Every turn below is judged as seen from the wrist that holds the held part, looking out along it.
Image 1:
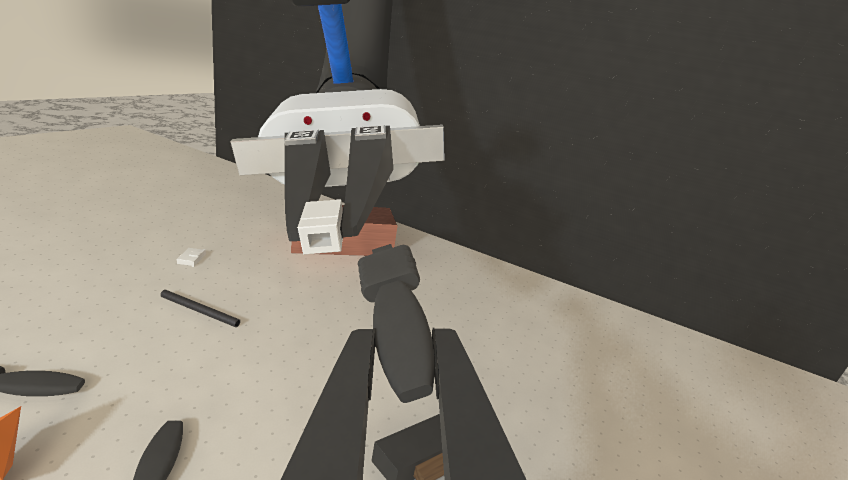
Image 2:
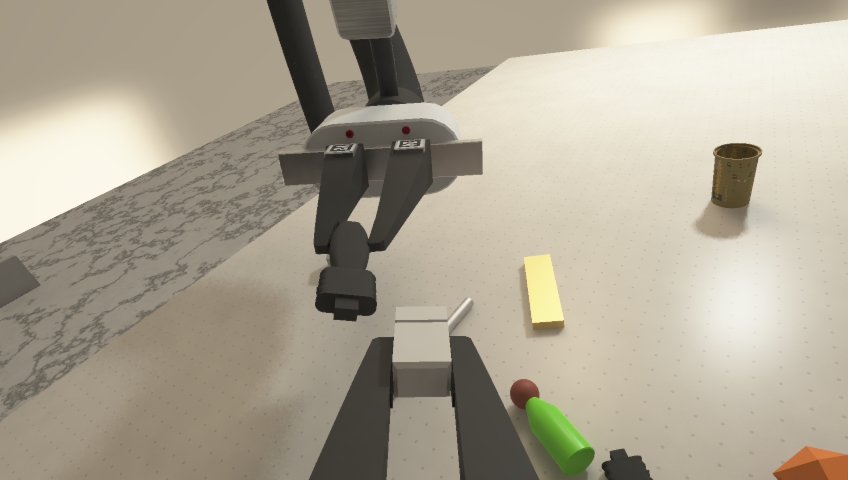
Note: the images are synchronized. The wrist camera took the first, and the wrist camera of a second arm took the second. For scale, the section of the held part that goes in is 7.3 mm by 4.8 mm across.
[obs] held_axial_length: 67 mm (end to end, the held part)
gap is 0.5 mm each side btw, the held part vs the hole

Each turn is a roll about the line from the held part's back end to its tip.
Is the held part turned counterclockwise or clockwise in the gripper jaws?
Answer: counterclockwise
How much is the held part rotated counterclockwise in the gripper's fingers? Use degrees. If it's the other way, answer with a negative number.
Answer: 15
